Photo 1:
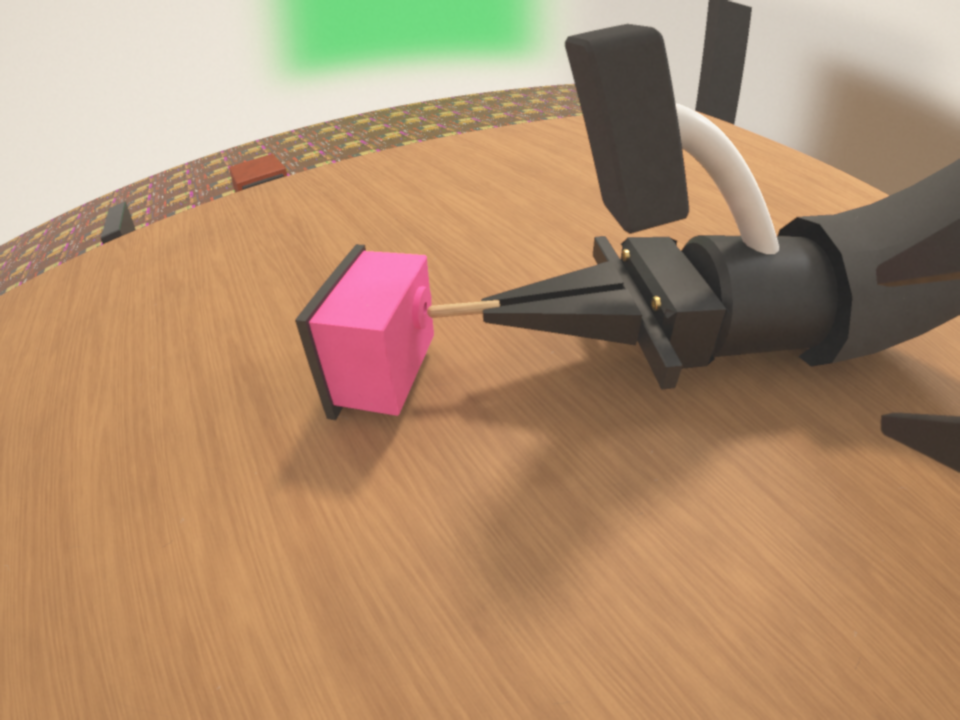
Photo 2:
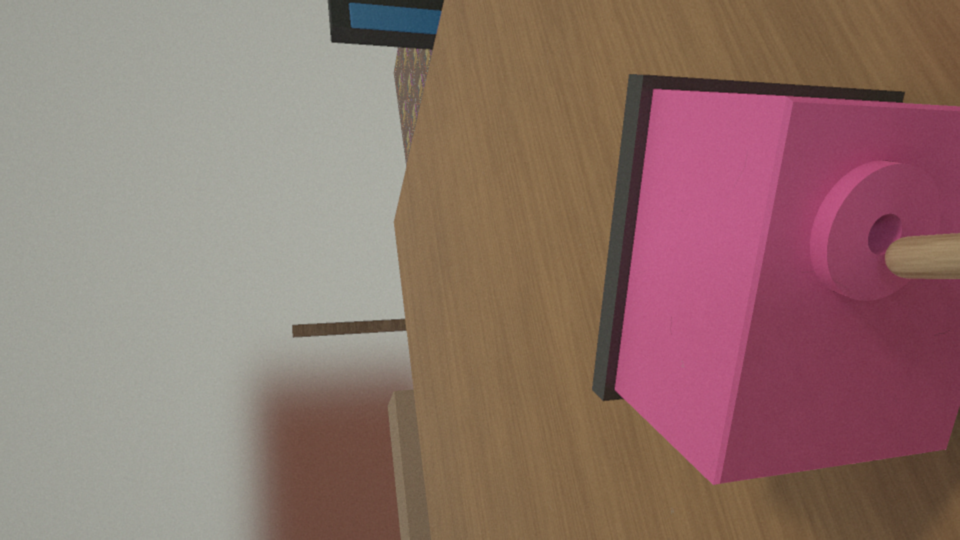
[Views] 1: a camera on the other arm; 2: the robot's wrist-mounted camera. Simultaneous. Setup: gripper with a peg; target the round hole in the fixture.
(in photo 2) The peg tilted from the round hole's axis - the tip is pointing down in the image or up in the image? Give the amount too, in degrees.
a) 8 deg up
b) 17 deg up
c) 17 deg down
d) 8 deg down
c
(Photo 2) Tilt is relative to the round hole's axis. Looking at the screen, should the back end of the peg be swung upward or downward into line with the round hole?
downward
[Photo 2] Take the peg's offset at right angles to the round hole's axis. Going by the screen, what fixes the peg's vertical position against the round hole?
Bring it higher
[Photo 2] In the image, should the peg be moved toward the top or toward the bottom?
Top
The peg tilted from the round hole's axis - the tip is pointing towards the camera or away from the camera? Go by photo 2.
away
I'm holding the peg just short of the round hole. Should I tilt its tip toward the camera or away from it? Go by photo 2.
Toward the camera.
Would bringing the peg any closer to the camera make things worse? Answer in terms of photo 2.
No
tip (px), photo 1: [427, 312]
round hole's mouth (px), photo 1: [425, 308]
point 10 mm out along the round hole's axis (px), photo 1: [451, 310]
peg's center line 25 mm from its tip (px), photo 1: [494, 306]
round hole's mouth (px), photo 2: [885, 234]
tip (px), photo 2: [891, 258]
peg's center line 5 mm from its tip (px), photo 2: [934, 256]
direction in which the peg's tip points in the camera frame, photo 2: [-0.27, 0.00, 0.96]
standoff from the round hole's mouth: 1.4 mm
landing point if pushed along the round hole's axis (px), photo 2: [880, 254]
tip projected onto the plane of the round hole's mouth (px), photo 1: [423, 312]
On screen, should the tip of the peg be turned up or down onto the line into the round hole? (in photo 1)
up
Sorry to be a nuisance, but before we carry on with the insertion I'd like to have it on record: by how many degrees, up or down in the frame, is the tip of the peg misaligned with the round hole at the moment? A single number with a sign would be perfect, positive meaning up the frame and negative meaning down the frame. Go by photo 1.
-11°
